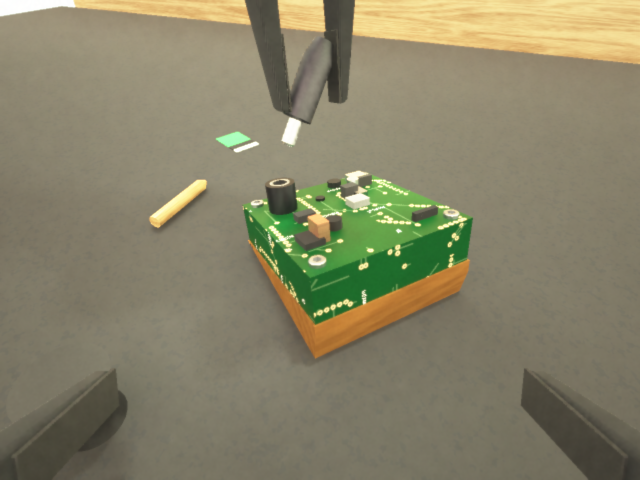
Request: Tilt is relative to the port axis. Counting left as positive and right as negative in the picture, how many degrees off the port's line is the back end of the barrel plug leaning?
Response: -28°
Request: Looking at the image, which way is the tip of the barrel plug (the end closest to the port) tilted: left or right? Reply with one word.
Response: left
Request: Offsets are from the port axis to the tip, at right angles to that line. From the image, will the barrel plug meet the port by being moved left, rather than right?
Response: Yes
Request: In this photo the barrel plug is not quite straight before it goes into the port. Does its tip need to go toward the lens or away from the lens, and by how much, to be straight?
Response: Away from the lens, 14°
